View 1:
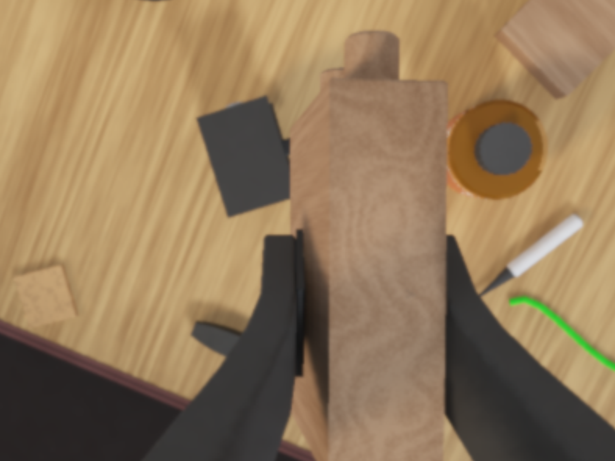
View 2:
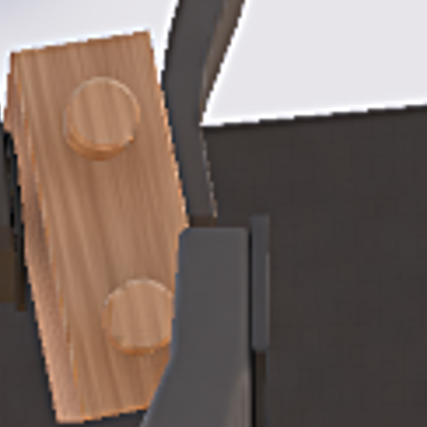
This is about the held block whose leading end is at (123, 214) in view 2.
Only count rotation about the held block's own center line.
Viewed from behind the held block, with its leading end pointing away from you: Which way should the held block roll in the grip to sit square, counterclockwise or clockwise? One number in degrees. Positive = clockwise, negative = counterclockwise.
-7
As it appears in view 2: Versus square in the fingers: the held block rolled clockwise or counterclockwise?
Counterclockwise
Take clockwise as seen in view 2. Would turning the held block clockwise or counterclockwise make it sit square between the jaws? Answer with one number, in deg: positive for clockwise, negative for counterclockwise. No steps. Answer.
7
